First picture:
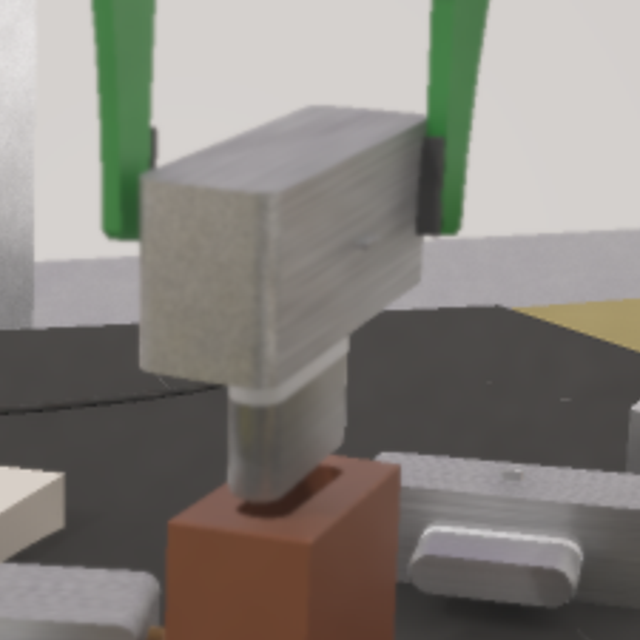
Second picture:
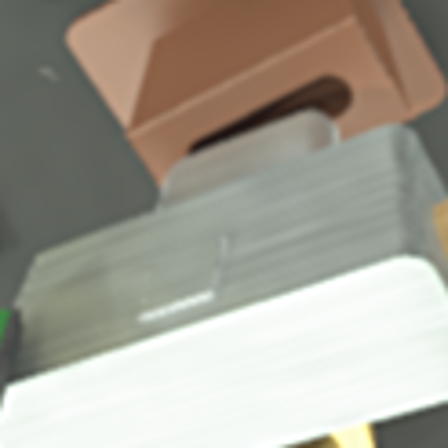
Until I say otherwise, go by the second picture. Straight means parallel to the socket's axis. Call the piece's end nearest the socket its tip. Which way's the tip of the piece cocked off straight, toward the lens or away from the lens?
Toward
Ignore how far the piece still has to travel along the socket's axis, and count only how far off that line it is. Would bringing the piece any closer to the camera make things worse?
No
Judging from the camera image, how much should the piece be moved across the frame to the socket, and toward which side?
2.8 mm toward the right
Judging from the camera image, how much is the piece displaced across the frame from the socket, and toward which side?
2.8 mm toward the left
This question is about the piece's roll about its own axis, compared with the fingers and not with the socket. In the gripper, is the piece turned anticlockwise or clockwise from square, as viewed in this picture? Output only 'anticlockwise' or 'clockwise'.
anticlockwise
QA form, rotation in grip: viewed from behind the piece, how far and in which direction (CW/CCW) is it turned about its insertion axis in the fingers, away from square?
27° CCW
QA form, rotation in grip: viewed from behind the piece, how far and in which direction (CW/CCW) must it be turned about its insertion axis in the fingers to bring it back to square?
27° CW
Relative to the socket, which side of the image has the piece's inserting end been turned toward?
Right
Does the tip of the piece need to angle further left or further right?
Further left
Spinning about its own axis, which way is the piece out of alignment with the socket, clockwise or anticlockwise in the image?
It's out clockwise.
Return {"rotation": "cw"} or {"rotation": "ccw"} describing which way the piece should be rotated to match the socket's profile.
{"rotation": "ccw"}
